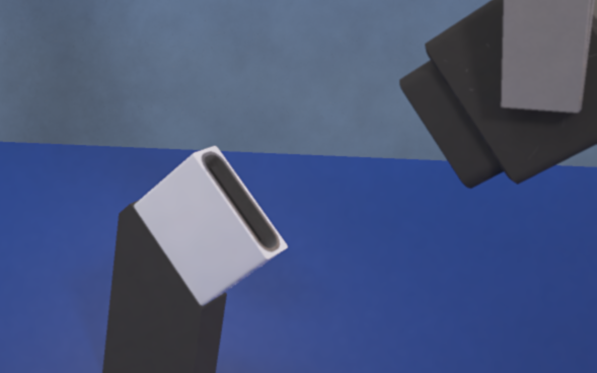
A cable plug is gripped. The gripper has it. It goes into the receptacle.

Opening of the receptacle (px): [240, 200]
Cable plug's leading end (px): [436, 132]
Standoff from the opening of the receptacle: 49.5 mm
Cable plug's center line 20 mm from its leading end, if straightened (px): [516, 75]
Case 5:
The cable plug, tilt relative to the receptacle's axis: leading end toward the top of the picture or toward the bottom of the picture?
Up
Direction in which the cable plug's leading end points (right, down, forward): [-0.65, 0.48, 0.59]
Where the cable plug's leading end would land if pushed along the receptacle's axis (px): [274, 249]
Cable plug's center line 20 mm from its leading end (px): [521, 83]
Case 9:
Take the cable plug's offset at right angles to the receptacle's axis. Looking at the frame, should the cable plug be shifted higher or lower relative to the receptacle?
Higher
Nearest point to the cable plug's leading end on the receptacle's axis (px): [394, 79]
